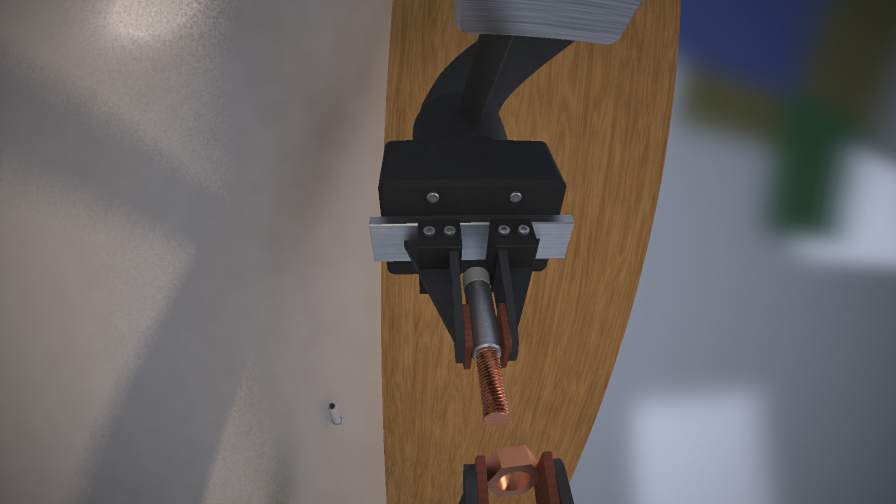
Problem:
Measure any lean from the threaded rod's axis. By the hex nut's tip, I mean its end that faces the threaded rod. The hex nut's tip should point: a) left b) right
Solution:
b

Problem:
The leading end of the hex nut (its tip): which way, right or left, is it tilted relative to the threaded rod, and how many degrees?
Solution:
Left, 5.4°

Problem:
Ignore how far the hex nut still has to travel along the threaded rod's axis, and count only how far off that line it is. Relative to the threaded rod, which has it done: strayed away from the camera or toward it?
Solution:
toward

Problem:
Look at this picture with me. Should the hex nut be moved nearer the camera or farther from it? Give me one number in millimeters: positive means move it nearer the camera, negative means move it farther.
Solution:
-6.2 mm

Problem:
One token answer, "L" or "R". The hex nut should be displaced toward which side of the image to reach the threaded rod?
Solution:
L

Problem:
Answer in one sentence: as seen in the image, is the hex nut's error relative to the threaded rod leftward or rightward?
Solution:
Its error is rightward.

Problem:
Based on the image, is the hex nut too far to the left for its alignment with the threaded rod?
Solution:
No

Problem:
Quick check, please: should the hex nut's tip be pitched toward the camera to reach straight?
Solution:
Yes

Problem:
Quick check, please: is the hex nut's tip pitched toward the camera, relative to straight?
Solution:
No

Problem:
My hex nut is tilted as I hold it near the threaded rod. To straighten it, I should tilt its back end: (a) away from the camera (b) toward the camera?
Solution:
a
